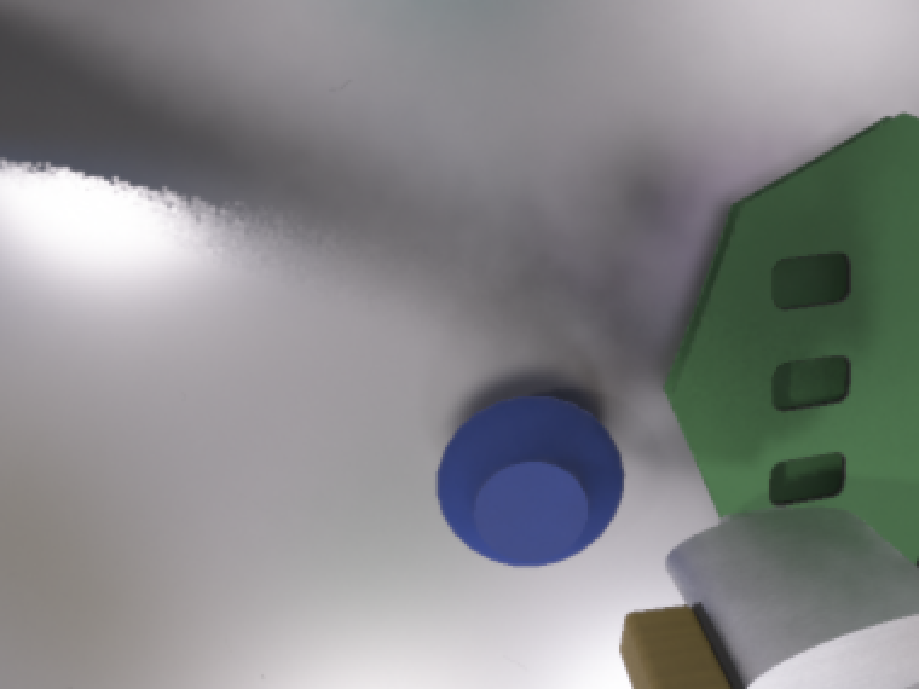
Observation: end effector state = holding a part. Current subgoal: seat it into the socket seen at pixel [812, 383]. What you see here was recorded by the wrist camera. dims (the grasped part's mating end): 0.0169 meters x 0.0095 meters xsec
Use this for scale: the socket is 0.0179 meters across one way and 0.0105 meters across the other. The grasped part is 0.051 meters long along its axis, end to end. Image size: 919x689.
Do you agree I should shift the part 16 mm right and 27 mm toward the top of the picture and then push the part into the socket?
No. Tilt the part's back end 7° left and 4° toward the top of the picture, pivoting on its leading end. Turn it 3° counterclockwise, as seen from its back end. Then make that move, and push it straight in.
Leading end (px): (753, 528)
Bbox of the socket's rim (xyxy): [774, 354, 849, 411]
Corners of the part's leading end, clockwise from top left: (719, 515), (790, 504), (784, 541), (714, 552)
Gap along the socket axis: 14 mm
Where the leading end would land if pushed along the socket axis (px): (736, 504)
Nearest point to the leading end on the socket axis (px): (835, 398)
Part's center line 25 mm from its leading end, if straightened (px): (788, 581)
